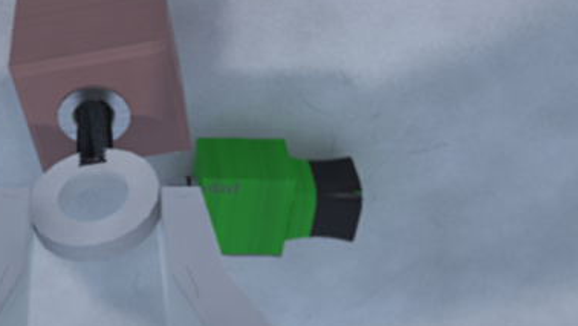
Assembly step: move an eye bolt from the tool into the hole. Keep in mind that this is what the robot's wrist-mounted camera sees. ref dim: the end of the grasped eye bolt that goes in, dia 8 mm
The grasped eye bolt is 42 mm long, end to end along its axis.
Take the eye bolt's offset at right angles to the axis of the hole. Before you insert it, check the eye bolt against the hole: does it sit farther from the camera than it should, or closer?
Closer
